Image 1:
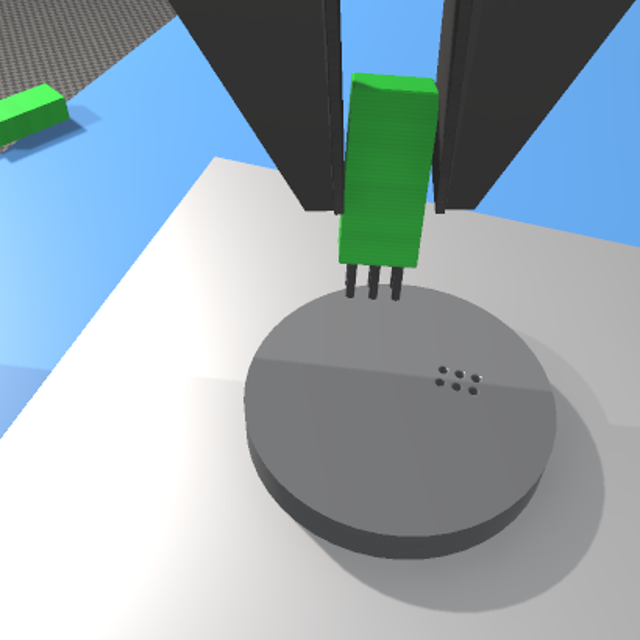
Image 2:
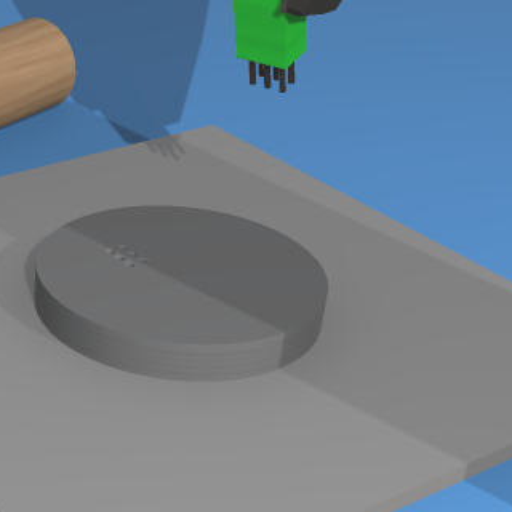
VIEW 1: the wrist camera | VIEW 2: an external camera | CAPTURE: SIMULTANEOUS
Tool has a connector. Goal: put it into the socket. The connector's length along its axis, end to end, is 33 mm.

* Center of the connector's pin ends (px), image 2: (272, 82)
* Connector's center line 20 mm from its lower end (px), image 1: (385, 170)
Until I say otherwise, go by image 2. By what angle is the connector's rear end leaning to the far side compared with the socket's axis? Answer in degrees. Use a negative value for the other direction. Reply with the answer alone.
-11
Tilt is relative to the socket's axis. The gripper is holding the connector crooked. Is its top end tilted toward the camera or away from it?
toward
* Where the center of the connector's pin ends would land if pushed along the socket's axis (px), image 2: (246, 261)
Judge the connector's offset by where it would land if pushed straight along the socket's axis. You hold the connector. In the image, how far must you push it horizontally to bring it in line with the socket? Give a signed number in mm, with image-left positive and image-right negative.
+26 mm
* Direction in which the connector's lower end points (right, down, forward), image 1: [-0.08, 0.87, 0.49]
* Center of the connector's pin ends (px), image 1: (372, 291)
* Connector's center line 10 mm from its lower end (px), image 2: (270, 39)
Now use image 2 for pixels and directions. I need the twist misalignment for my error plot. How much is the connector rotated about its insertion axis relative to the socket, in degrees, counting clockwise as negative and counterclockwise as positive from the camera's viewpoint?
17°
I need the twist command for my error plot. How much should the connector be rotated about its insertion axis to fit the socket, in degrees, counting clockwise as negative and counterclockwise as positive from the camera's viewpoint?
-17°
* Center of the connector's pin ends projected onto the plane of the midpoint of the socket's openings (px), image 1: (358, 444)
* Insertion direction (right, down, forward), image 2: [-0.04, 0.84, 0.54]
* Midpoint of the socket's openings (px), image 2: (125, 256)
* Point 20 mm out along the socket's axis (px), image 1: (473, 314)
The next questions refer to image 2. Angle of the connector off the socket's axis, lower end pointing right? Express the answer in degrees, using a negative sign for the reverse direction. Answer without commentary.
9
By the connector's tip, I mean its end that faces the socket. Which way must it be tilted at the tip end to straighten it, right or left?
left
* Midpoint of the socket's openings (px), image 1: (458, 380)
